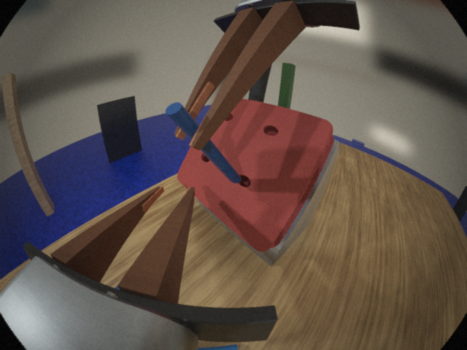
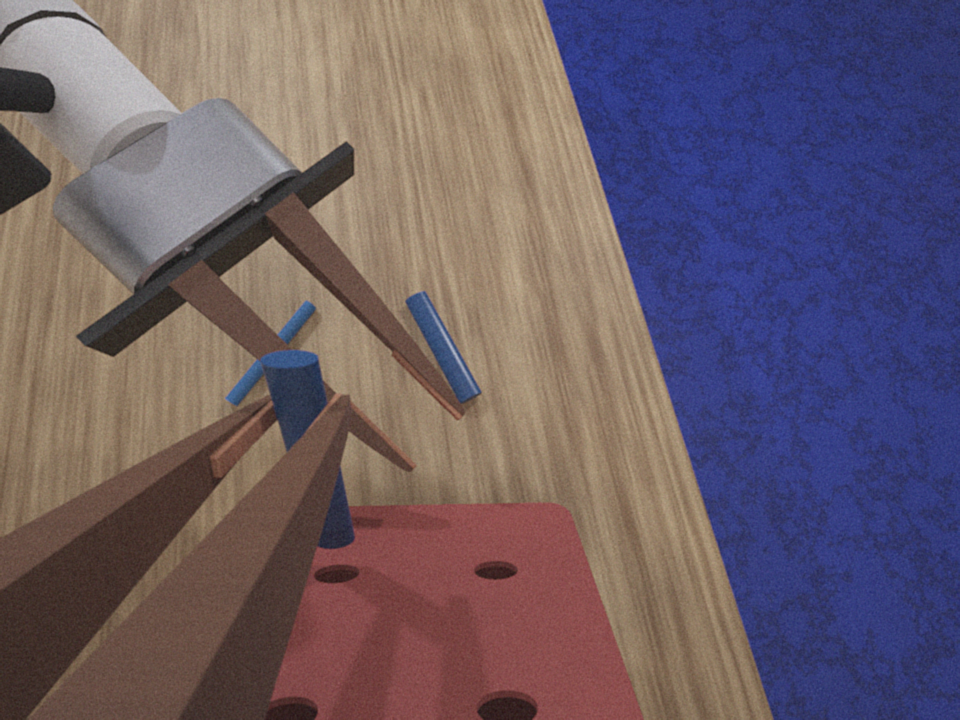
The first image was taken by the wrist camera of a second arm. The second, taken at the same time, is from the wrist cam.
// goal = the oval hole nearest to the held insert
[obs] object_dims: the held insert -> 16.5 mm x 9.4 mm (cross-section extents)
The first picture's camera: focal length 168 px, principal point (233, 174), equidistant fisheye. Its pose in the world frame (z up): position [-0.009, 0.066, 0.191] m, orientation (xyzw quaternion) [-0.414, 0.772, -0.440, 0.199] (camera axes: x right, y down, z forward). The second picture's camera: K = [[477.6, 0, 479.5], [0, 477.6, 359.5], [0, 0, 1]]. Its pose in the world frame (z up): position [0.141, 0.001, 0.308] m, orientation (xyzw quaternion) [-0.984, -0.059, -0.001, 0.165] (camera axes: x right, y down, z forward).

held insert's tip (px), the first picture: (233, 177)
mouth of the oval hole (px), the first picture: (243, 180)
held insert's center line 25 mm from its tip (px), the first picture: (220, 162)
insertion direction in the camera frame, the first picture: [0.56, 0.23, 0.80]
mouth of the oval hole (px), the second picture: (336, 573)
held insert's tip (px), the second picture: (333, 538)
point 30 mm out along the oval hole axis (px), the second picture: (329, 507)
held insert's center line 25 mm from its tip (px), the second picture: (322, 494)
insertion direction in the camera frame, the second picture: [0.00, 0.96, 0.29]
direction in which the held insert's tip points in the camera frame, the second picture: [-0.01, 0.83, 0.55]
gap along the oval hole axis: 16.1 mm
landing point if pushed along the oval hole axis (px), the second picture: (337, 573)
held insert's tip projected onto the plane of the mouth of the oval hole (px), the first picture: (243, 181)

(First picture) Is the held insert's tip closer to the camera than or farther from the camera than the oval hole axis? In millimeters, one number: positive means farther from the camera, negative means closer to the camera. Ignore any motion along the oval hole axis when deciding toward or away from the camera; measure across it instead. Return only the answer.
+0.1

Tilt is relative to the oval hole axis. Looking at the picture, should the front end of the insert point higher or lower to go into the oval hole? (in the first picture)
higher

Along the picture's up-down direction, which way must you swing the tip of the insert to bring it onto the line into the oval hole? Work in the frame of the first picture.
Upward

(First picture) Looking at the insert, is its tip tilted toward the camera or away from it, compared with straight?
away

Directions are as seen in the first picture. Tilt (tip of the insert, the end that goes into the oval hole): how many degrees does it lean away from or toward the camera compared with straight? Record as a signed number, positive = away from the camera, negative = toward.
2°

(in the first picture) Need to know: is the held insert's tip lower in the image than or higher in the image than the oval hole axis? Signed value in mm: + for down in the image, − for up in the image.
+0.3

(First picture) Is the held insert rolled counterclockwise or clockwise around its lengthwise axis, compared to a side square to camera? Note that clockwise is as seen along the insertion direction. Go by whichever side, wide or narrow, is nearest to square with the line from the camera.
counterclockwise

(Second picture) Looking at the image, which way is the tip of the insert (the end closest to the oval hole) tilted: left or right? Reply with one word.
right

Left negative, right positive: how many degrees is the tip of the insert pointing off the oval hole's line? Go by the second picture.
5°
